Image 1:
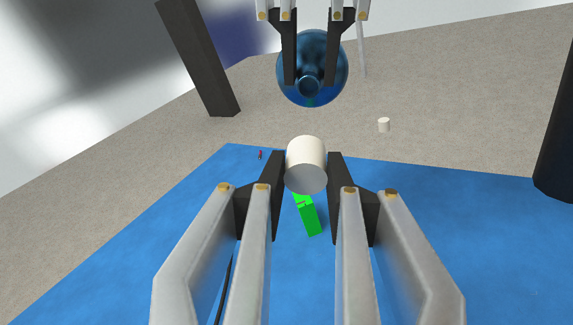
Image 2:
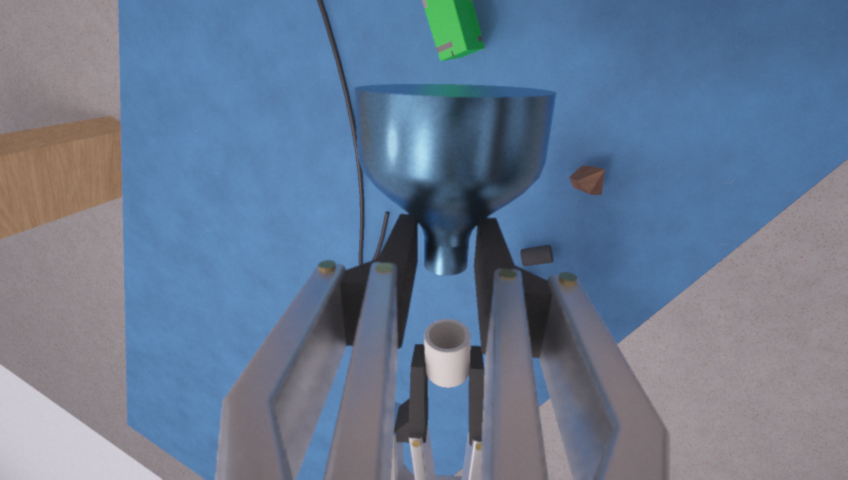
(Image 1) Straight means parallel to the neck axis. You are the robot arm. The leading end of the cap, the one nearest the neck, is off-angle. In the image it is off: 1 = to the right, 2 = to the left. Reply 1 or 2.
2
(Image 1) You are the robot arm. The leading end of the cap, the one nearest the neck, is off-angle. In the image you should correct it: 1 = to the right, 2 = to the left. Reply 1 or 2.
1
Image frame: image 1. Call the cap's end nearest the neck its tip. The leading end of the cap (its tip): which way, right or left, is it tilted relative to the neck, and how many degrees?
Left, 4°
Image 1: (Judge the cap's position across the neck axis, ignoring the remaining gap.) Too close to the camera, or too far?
Too far.
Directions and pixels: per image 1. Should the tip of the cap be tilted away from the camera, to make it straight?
Yes
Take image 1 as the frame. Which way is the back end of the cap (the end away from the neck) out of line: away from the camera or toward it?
Away from the camera
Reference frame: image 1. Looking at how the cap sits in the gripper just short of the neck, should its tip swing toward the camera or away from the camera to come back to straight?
Its tip should swing 6° away from the camera.
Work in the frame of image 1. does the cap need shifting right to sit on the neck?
no
